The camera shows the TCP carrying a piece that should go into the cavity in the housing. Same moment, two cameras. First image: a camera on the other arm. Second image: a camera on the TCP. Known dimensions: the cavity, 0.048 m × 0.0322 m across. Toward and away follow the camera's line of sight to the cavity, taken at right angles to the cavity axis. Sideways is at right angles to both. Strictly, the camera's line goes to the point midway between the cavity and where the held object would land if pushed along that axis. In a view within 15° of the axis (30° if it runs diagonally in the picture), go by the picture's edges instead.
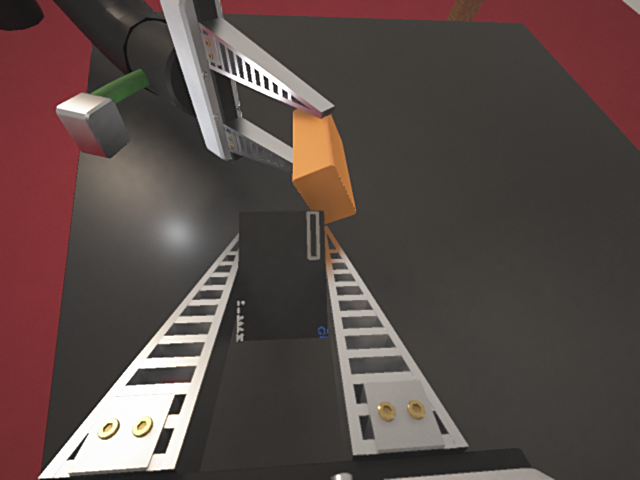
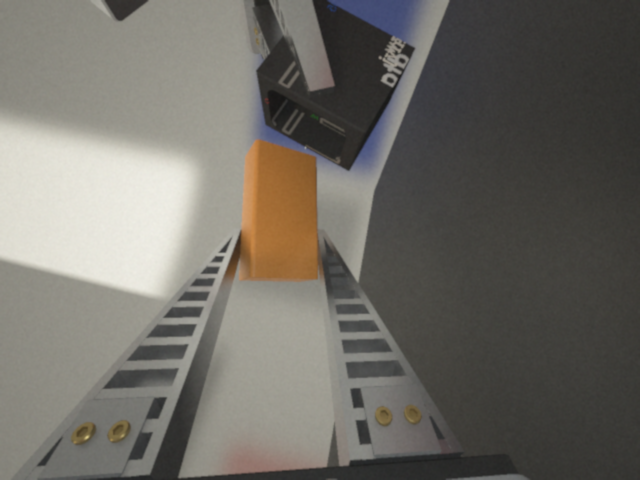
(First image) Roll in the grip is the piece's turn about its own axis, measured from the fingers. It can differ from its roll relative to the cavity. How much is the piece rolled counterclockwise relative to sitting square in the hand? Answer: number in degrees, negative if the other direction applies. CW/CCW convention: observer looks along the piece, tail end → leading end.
-25.9

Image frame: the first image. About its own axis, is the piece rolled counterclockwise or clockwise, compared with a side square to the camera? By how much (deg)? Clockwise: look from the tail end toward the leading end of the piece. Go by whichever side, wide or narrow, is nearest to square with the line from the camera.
clockwise, 17.5°

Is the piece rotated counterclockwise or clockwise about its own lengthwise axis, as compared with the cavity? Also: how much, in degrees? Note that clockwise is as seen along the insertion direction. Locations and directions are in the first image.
clockwise, 25.9°

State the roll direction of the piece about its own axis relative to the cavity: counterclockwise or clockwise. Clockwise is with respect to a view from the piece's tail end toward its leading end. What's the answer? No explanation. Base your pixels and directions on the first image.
clockwise

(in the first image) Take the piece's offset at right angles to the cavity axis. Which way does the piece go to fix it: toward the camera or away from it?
Away from the camera, 9.7 mm.

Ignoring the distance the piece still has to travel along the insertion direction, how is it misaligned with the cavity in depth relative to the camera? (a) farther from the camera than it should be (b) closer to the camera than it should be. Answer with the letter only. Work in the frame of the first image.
b

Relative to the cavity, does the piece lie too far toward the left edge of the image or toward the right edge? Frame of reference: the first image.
It lies too far toward the right edge.

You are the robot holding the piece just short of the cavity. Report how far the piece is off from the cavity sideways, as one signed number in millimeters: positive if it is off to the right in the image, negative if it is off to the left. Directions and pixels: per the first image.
+23.5 mm

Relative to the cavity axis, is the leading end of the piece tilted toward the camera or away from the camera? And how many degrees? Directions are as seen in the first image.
toward, 29.9°
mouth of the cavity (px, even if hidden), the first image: (287, 223)
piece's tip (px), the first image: (326, 198)
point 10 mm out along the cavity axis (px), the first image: (287, 207)
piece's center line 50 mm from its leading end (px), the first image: (321, 149)
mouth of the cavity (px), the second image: (305, 128)
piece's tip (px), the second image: (281, 157)
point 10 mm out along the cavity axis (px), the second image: (296, 141)
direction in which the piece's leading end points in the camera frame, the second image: [-0.01, -0.98, 0.22]
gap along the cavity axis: 12.1 mm
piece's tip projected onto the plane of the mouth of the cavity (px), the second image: (290, 142)
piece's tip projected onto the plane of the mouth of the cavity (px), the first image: (327, 218)

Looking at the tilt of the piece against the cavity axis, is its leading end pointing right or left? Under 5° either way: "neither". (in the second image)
left

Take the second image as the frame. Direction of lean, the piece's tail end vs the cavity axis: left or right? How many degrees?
right, 28.2°
